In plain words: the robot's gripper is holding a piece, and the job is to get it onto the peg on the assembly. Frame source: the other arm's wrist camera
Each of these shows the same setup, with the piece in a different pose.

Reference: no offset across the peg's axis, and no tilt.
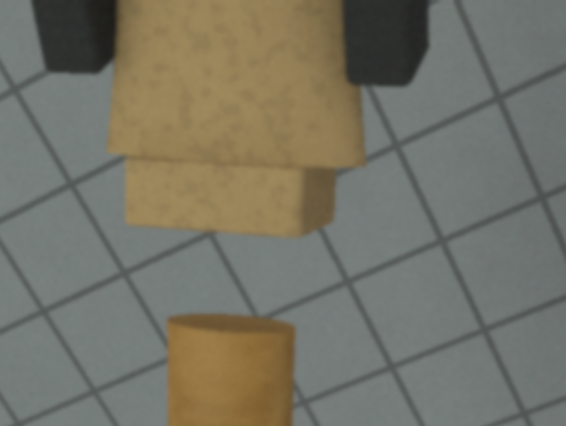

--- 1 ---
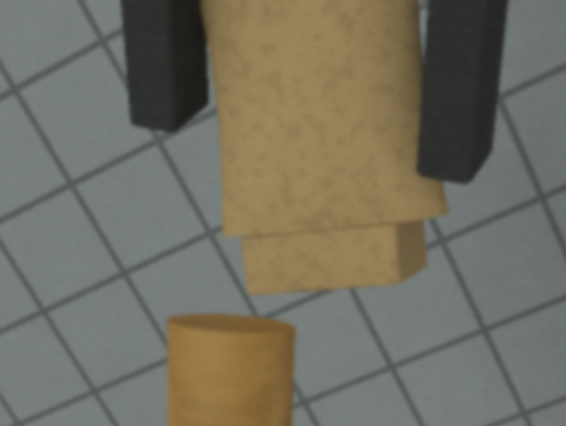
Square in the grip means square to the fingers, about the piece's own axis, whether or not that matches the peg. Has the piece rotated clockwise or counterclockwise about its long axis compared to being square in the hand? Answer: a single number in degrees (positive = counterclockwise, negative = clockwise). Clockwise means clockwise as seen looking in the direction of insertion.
1.6
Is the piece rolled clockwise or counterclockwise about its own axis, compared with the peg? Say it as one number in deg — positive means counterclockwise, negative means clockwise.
-2.9
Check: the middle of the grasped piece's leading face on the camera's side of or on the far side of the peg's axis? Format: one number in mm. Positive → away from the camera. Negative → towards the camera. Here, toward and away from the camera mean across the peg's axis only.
20.9
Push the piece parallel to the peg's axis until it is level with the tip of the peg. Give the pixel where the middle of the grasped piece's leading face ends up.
(338, 296)
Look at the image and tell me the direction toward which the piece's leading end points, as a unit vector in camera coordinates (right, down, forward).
[0.12, 0.95, 0.27]

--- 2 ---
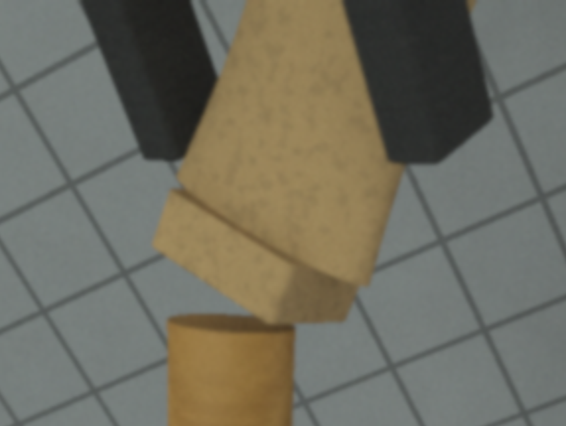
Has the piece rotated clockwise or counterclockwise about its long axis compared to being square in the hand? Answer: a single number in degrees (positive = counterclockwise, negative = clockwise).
5.7
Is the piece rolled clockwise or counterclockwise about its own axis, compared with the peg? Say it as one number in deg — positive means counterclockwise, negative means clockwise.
-23.6
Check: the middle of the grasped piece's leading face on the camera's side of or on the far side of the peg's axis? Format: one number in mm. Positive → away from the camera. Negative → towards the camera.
3.5
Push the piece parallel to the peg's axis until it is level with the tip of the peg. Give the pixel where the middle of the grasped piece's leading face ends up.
(247, 318)
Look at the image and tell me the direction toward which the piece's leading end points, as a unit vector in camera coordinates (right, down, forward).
[-0.35, 0.85, 0.40]

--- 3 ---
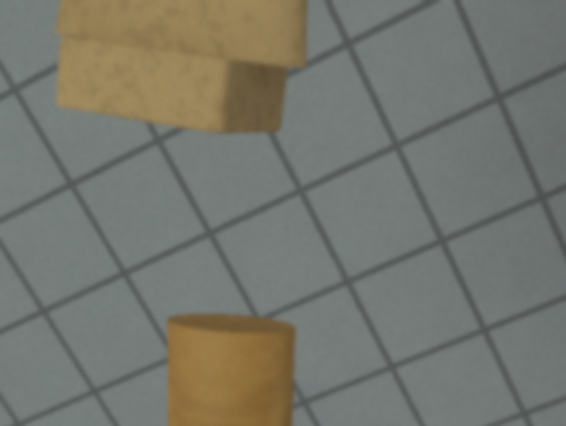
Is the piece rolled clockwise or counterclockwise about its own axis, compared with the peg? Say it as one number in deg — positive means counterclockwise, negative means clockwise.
-8.8
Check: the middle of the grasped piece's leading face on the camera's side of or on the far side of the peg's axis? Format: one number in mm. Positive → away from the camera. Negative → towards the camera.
-2.2
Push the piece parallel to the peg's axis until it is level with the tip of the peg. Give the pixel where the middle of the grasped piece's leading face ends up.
(170, 325)
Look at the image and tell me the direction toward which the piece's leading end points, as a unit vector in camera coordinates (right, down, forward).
[-0.12, 0.94, 0.33]
